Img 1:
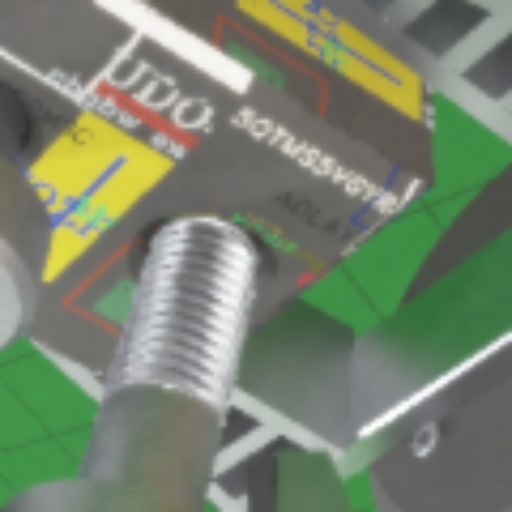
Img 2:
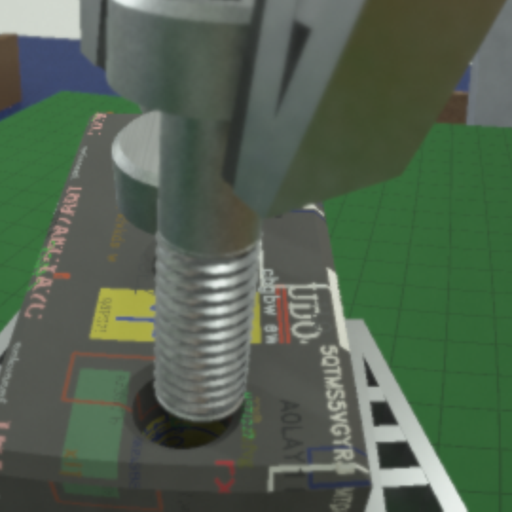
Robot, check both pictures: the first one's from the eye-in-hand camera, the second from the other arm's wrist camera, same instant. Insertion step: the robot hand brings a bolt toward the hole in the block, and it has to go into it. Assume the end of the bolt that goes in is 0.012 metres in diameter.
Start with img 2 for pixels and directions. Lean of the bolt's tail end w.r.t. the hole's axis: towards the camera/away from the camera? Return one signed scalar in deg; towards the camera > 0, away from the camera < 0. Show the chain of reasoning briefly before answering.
Tip at [199, 392]
50 mm back along its center line: [223, 16]
If it were straight, that would be at [189, 35]
The difference has a component of 23.8 px away from the camera
At about 3.88 px/mm, that's 23.8 / 3.88 = 6.1 mm
Its tail end leans asin(6.1 / 50) = 7° that way, so its tip points towards the camera
=> -7

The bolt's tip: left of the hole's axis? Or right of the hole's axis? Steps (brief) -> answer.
Tip at [199, 392], hole at [182, 402]
Gap along the axis ≈ 0.9 mm
Pushed straight in, it lands at [200, 396]
Its miss has a component of 18.1 px right
Scale that way ≈ 7.69 px/mm
Offset = 18.1 / 7.69 = 2.4 mm
=> right

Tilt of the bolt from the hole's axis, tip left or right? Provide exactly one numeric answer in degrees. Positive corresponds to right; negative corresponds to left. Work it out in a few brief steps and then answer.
Tip at [199, 392]
50 mm back along its center line: [223, 16]
If it were straight, that would be at [189, 35]
The difference has a component of 36.3 px right
At about 10.53 px/mm, that's 36.3 / 10.53 = 3.4 mm
Its tail end leans asin(3.4 / 50) = 4° that way, so its tip points left
=> -4

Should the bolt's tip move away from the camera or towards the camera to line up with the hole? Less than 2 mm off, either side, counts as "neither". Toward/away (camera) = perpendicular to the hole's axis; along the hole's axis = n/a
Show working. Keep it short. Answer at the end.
Img 2: tip at [199, 392], hole at [182, 402]
Img 1: tip at [205, 256], hole at [202, 265]
Let g be the gap along the axis, d the offset away from img 2's camera, and s the offset to the right in img 2
s ≈ 2.4 mm
In img 2 it looks 1.2 mm out along the axis: 0.61 g + 0.79 d - 0.02 s = 1.2
In img 1 it looks -1.0 mm out along the axis: 0.73 g - 0.29 d - 0.61 s = -1.0
Solving: g = 1.0 mm, d = 0.8 mm
=> neither
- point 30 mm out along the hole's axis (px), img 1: [170, 491]
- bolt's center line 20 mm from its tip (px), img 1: [170, 384]
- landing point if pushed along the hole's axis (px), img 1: [206, 250]

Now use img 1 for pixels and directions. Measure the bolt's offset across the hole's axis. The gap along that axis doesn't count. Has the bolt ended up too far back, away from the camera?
No

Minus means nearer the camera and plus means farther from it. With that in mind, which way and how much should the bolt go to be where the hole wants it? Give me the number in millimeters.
+2.5 mm
